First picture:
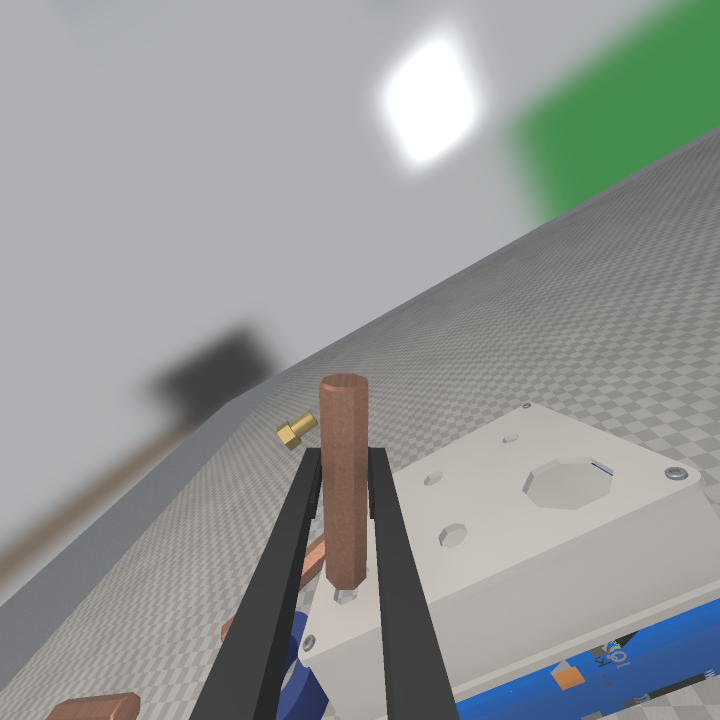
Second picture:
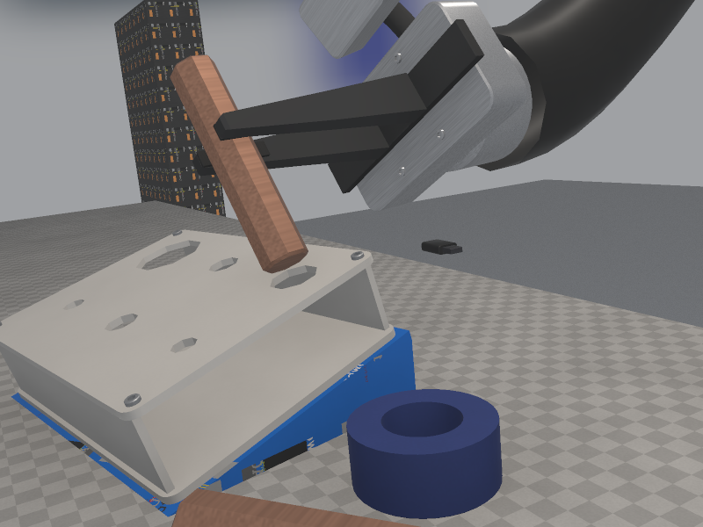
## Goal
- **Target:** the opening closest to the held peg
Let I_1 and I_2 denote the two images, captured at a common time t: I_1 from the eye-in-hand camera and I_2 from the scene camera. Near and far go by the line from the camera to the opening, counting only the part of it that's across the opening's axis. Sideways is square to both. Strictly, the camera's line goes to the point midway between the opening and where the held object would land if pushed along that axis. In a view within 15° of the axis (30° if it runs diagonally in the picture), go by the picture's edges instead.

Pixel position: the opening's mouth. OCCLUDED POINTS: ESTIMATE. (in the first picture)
[351, 583]
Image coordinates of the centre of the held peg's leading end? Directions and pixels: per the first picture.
[346, 571]
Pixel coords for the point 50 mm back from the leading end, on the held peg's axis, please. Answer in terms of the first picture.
[345, 480]
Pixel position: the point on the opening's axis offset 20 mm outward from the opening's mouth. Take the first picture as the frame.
[330, 547]
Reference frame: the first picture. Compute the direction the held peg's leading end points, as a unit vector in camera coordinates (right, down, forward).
[0.00, 0.97, 0.25]
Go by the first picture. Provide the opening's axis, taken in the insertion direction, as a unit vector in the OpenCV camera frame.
[0.51, 0.86, 0.00]
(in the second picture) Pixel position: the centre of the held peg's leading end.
[287, 263]
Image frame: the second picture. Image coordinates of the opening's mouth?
[293, 276]
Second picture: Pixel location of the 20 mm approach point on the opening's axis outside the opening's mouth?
[277, 231]
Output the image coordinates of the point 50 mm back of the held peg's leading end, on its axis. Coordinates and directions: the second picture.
[235, 157]
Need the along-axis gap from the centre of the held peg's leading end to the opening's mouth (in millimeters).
6.2 mm
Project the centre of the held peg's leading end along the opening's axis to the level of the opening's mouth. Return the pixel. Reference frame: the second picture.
[292, 276]
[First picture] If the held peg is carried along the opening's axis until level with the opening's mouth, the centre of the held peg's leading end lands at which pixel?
[353, 582]
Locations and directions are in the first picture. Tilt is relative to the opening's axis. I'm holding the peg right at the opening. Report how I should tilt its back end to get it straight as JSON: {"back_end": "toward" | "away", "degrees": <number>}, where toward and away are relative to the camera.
{"back_end": "away", "degrees": 27}
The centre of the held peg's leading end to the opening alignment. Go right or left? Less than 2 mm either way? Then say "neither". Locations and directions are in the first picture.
neither
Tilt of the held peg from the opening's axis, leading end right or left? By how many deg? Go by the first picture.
left, 21 degrees
